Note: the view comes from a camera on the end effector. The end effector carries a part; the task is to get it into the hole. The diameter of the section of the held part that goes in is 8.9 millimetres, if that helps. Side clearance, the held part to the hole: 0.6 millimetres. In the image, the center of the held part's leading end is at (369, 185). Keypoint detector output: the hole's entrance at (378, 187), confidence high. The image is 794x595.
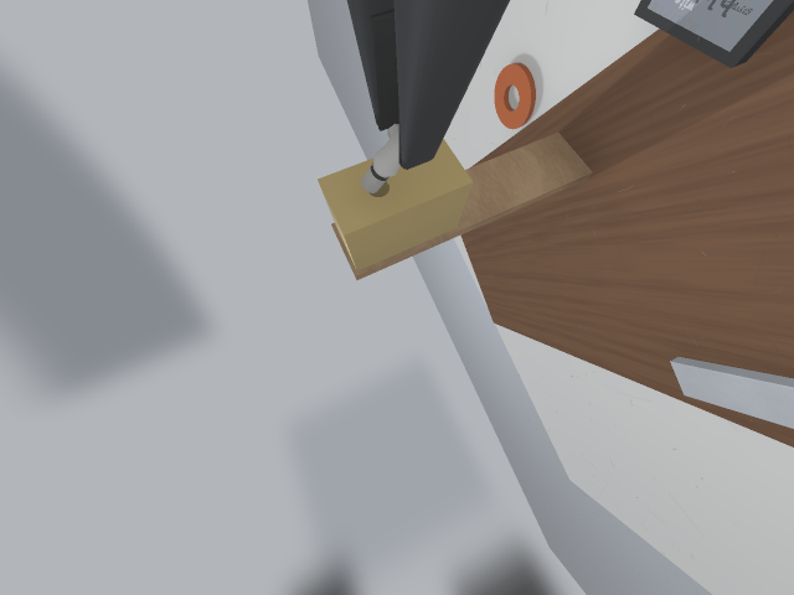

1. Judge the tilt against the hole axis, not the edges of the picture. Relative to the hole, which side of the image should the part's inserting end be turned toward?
Right
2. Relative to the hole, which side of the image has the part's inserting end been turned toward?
Left
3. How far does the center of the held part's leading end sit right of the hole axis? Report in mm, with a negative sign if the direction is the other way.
-4
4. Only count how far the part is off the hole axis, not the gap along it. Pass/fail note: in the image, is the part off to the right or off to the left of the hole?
Off to the left
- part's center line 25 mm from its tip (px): (398, 147)
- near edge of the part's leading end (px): (370, 192)
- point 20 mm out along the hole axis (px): (375, 155)
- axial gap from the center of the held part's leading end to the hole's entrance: 4 mm
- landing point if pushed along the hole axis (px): (370, 190)
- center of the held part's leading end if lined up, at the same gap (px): (377, 182)
